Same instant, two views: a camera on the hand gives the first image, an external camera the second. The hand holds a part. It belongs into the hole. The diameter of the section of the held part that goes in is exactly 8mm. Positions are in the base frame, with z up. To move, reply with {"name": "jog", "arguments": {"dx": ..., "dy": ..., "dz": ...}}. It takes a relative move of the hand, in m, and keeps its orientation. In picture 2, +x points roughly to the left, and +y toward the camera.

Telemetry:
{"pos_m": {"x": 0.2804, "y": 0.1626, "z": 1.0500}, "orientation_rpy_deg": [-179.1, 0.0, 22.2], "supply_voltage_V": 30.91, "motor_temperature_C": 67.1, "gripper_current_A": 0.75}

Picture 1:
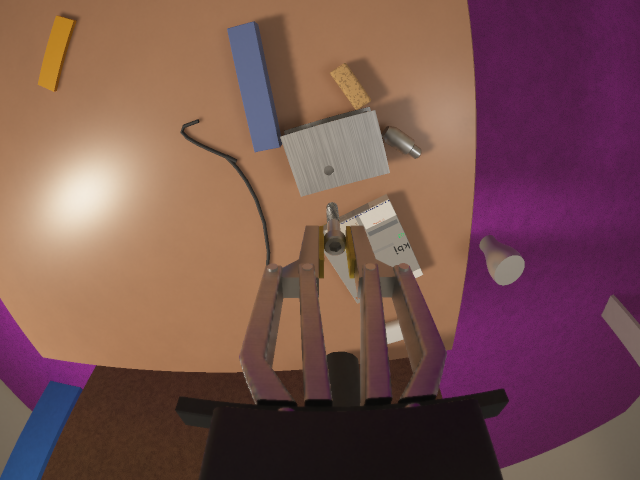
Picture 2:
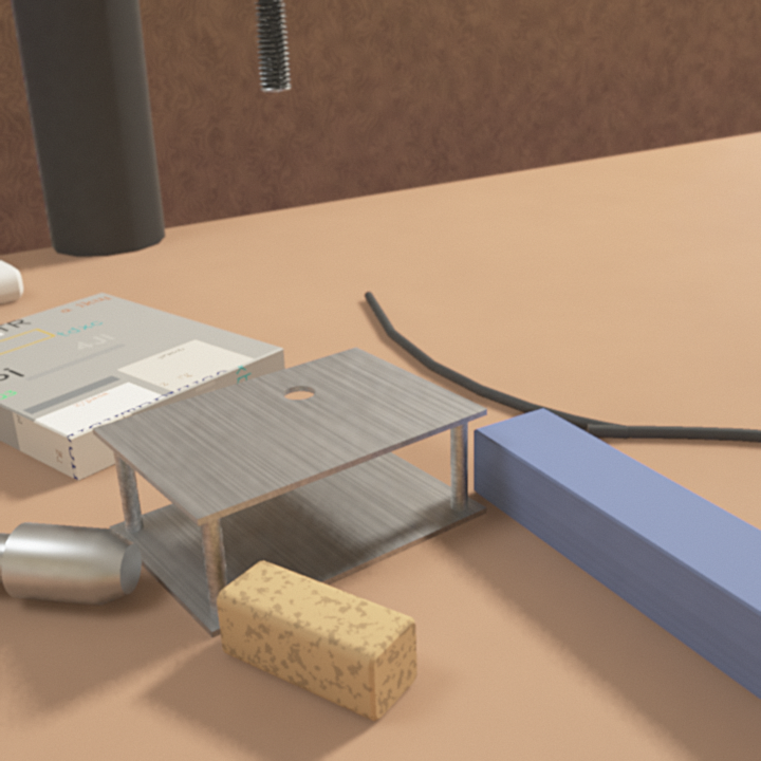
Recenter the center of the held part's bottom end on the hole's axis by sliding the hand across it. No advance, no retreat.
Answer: {"name": "jog", "arguments": {"dx": -0.0001, "dy": 0.0002, "dz": 0.0000}}
